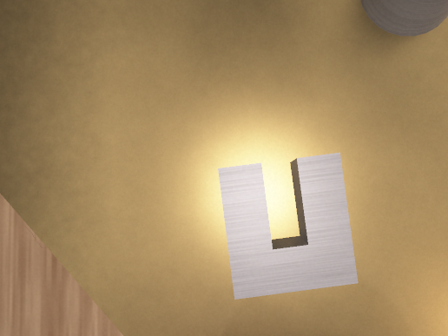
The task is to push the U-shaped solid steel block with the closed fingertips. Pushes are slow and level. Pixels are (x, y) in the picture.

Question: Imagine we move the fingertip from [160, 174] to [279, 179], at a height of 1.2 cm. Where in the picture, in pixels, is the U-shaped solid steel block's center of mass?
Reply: [285, 227]

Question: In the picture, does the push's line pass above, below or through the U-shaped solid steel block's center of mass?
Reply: Above it

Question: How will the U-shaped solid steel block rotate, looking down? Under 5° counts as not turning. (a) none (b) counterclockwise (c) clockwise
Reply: c
